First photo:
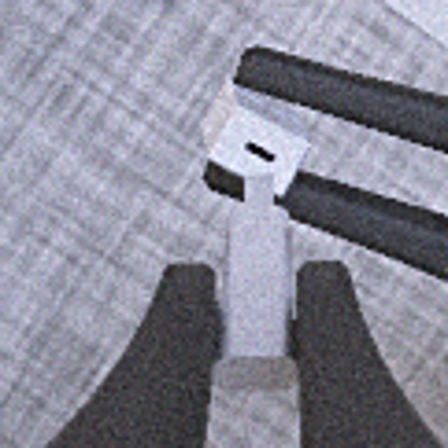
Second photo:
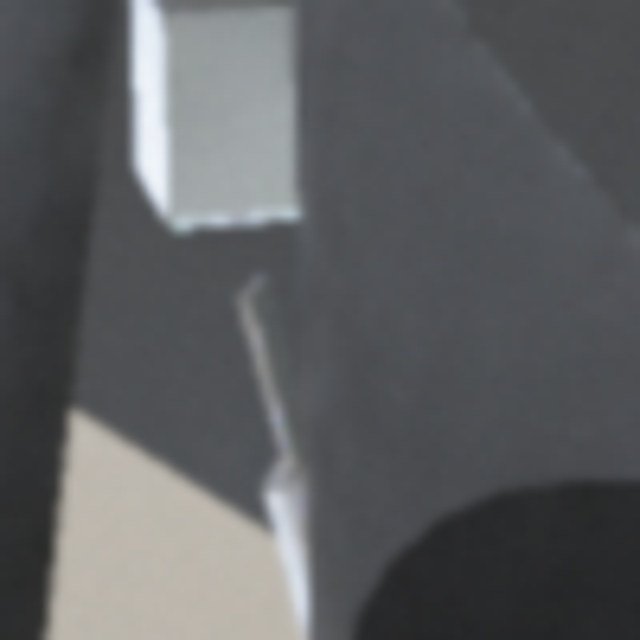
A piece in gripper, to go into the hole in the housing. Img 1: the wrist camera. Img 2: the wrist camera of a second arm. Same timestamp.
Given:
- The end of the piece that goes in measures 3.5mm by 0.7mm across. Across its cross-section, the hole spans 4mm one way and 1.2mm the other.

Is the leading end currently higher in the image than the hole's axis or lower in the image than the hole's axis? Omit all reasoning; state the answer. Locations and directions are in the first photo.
lower

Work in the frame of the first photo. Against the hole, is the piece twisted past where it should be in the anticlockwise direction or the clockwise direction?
anticlockwise

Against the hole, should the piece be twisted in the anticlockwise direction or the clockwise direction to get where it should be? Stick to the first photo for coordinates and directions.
clockwise
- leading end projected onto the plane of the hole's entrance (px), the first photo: x=256, y=166
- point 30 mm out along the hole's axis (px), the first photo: x=280, y=214
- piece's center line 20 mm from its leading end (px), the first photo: x=257, y=255

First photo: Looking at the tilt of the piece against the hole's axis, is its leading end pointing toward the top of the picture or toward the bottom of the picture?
up
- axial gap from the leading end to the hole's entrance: 5 mm

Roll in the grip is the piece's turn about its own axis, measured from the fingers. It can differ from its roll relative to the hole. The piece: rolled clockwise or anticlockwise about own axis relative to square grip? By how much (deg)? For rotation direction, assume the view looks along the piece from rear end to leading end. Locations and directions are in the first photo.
Hard to tell from this view: probably between 6.0° clockwise and 25.0° anticlockwise. A closer look or another angle would help.
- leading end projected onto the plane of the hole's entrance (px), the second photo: x=250, y=195
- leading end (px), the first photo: x=259, y=176
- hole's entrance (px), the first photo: x=260, y=152
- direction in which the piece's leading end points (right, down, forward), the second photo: [-0.25, -0.96, -0.13]

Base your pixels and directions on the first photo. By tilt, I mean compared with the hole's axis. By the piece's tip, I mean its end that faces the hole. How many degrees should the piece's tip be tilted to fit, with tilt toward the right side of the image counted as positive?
-4.5°

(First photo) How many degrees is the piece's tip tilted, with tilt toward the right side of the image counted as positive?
4.5°
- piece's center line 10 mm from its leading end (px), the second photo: x=296, y=443
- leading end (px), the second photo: x=253, y=286
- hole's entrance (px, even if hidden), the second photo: x=219, y=196

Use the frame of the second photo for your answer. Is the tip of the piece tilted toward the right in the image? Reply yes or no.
no

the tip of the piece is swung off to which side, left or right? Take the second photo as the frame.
left
